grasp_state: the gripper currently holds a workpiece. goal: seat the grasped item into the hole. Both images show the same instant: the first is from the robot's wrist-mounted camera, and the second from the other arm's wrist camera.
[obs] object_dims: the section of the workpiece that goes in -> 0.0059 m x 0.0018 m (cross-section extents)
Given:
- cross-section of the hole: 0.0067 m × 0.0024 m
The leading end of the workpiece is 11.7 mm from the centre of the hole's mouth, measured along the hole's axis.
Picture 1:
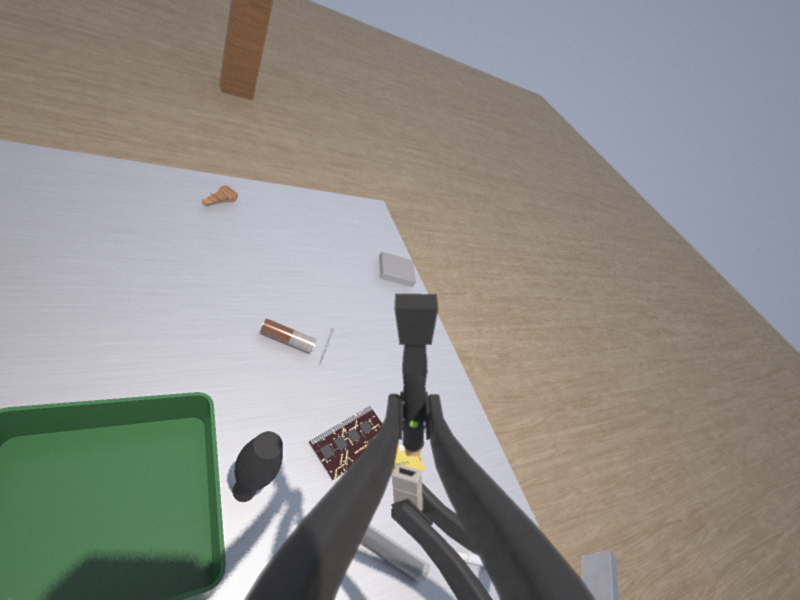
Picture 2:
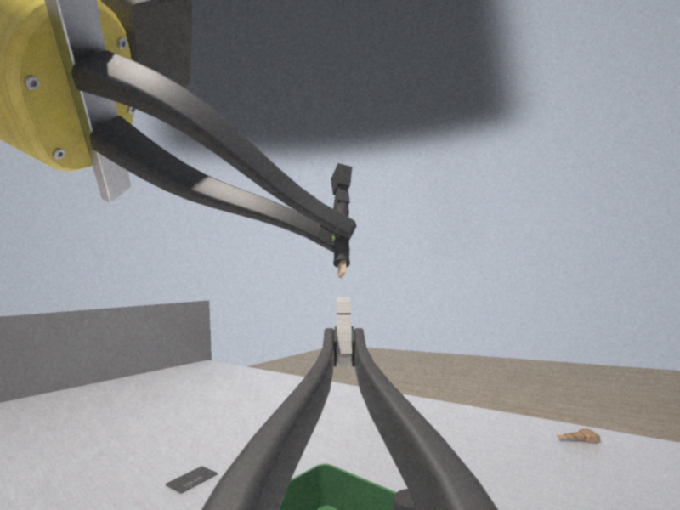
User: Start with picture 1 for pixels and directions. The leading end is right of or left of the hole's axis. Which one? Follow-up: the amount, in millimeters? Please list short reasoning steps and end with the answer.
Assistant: Leading end at [413, 454], hole at [406, 472]
Gap along the axis ≈ 11.7 mm
Pushed straight in, it lands at [413, 476]
Its miss has a component of 7.2 px right
Scale that way ≈ 2.76 px/mm
Offset = 7.2 / 2.76 = 2.6 mm
So: right, 2.6 mm

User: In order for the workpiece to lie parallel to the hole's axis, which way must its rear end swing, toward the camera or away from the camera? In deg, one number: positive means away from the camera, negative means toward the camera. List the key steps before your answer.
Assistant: Leading end at [413, 454]
50 mm back along its center line: [415, 336]
If it were straight, that would be at [408, 335]
The difference has a component of 1.5 px toward the camera
At about 2.01 px/mm, that's 1.5 / 2.01 = 0.7 mm
Its rear end leans asin(0.7 / 50) = 1° that way, so its leading end points away from the camera
So: 1

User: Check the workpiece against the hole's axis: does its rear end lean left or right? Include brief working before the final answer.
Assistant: Leading end at [413, 454]
50 mm back along its center line: [415, 336]
If it were straight, that would be at [408, 335]
The difference has a component of 6.9 px right
At about 3.5 px/mm, that's 6.9 / 3.5 = 2.0 mm
Its rear end leans asin(2.0 / 50) = 2° that way, so its leading end points left
So: right

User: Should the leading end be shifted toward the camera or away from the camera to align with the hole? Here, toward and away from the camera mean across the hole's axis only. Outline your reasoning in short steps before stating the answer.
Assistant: Picture 1: leading end at [413, 454], hole at [406, 472]
Picture 2: leading end at [341, 275], hole at [343, 303]
Let g be the gap along the axis, d the offset away from picture 1's camera, and s the offset to the right in picture 1
s ≈ 2.6 mm
In picture 1 it looks 5.6 mm out along the axis: 0.61 g + 0.79 d - 0.01 s = 5.6
In picture 2 it looks 11.7 mm out along the axis: 0.88 g - 0.18 d + 0.45 s = 11.7
Solving: g = 11.6 mm, d = -1.8 mm
So: away

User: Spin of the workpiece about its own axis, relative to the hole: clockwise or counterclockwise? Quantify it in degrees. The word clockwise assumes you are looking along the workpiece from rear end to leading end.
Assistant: counterclockwise, 19°

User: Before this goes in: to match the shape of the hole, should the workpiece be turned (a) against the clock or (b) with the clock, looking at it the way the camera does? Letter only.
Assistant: b

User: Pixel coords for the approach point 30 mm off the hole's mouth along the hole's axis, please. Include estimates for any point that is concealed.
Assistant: [403, 411]

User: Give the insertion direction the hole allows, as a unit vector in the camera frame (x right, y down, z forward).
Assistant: [0.04, 0.87, 0.50]

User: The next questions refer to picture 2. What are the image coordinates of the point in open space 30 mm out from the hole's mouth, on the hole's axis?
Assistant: [343, 245]

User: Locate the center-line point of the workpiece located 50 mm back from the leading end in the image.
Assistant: [341, 189]

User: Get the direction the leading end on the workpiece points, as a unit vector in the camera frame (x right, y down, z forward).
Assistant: [0.00, 0.83, -0.56]

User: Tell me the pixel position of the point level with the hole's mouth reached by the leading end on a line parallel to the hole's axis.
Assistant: [341, 299]
